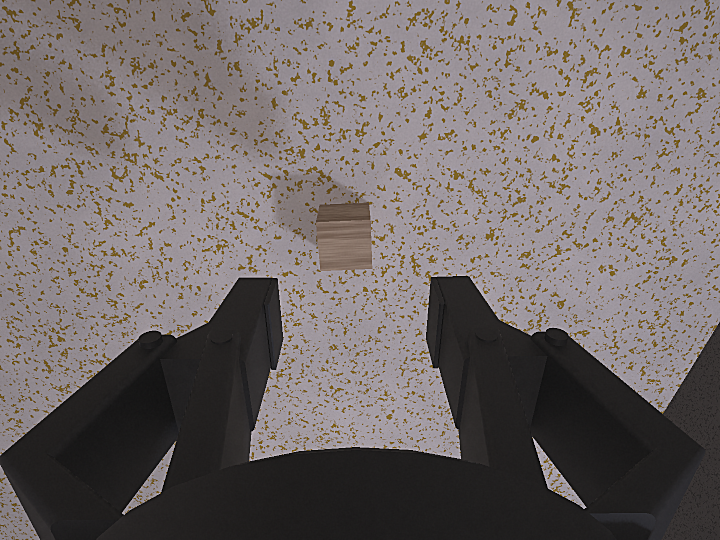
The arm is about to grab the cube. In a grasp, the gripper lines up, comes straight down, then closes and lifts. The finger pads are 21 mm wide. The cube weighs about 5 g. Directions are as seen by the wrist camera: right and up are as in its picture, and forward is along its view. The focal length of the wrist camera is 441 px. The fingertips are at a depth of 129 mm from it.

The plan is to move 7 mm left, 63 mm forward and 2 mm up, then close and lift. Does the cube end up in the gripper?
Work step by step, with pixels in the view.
Open fingertips: [289, 291] and [388, 290]
Their height above the table: 7 mm
Way in: clear.
Between the pads: nothing. They close 6 mm to the side of it.
Answer: No.

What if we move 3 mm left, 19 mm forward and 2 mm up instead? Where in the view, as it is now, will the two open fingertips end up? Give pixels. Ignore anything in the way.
[282, 297] and [411, 296]

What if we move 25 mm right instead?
[368, 309] and [515, 308]
